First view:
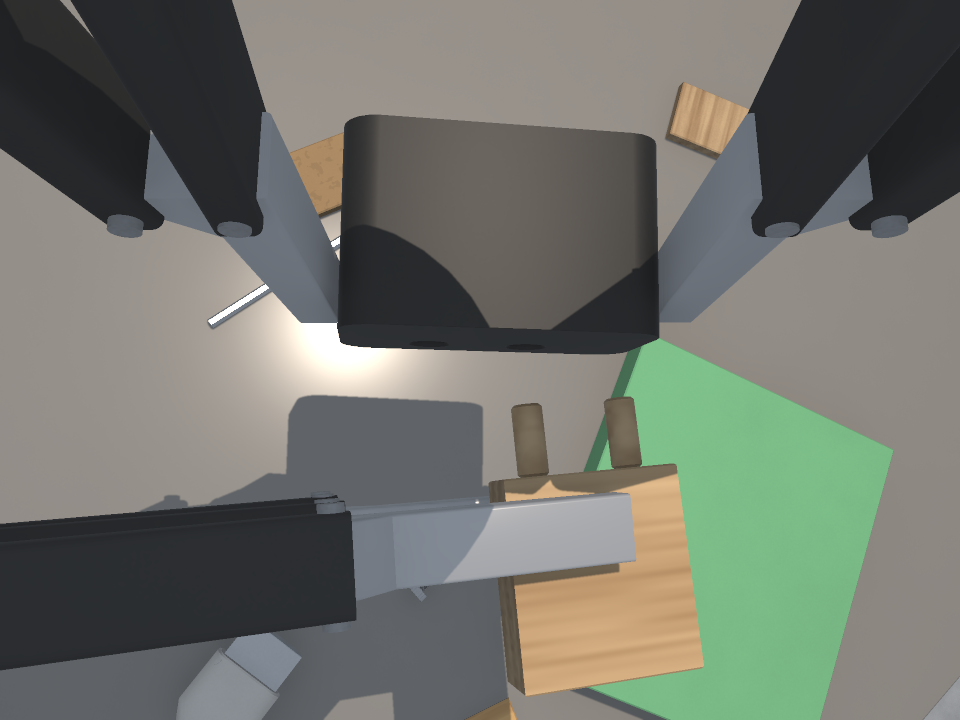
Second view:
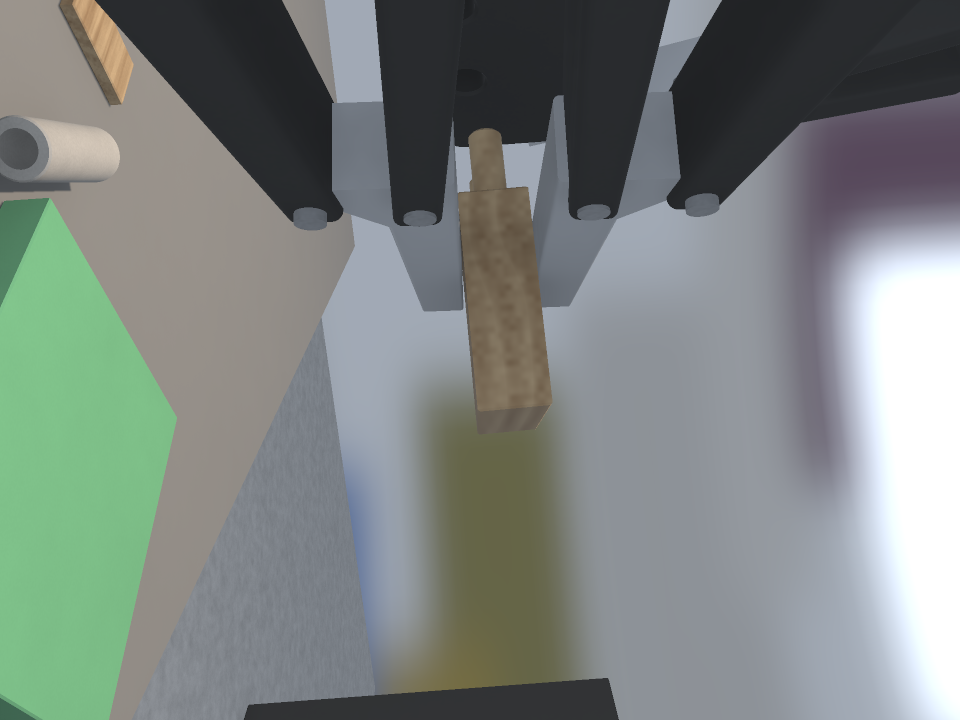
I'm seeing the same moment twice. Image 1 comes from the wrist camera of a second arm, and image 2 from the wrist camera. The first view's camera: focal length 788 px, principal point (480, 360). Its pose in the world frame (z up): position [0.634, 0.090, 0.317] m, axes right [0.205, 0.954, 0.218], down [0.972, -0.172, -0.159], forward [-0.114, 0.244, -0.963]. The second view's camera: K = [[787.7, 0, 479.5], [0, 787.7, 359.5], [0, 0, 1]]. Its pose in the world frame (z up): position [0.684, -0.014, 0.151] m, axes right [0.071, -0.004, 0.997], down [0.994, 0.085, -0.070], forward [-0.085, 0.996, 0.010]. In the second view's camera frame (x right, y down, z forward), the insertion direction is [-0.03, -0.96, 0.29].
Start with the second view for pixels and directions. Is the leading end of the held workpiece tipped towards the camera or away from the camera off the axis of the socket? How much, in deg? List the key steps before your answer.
Leading end at (483, 158)
50 mm back along its center line: (507, 388)
If it were straight, that would be at (492, 384)
The difference has a component of 6.4 px away from the camera
At about 1.33 px/mm, that's 6.4 / 1.33 = 4.8 mm
Its back end leans asin(4.8 / 50) = 6° that way, so its leading end points towards the camera
=> towards, 6 deg
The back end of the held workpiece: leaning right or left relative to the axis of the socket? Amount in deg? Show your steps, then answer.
Leading end at (483, 158)
50 mm back along its center line: (507, 388)
If it were straight, that would be at (492, 384)
The difference has a component of 15.6 px right
At about 5.06 px/mm, that's 15.6 / 5.06 = 3.1 mm
Its back end leans asin(3.1 / 50) = 4° that way, so its leading end points left
=> right, 4 deg
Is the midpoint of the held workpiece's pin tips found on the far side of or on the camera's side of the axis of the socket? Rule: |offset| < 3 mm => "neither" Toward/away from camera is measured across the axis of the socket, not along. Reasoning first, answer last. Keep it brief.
The second view: leading end at (483, 158), socket at (460, 48)
The first view: leading end at (572, 401), socket at (477, 345)
Let g be the gap along the axis, d the offset away from the second view's camera, and s the offset to the right in the second view
s ≈ 4.1 mm
In the second view it looks 21.9 mm out along the axis: 0.78 g + 0.63 d - 0.01 s = 21.9
In the first view it looks 20.7 mm across the axis (right is positive): 0.98 d + 0.21 s = 20.7
Solving: g = 11.8 mm, d = 20.2 mm
=> far side
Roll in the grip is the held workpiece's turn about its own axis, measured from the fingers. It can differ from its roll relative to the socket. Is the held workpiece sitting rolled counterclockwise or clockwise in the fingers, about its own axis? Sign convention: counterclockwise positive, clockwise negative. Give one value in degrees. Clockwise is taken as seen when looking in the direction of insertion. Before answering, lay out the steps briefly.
Across its leading end, its midline runs from (469, 159) to (498, 157)
Square in the fingers, that would run from (469, 159) to (498, 157)
So it's rolled about 0°
=> 0
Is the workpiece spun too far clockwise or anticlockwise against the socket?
clockwise
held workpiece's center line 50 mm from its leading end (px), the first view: (601, 642)
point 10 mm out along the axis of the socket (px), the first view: (477, 391)
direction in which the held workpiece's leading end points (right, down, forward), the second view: [-0.09, -0.98, 0.20]
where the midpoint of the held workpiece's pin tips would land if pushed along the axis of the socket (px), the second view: (482, 110)
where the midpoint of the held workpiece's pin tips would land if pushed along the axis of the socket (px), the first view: (572, 346)
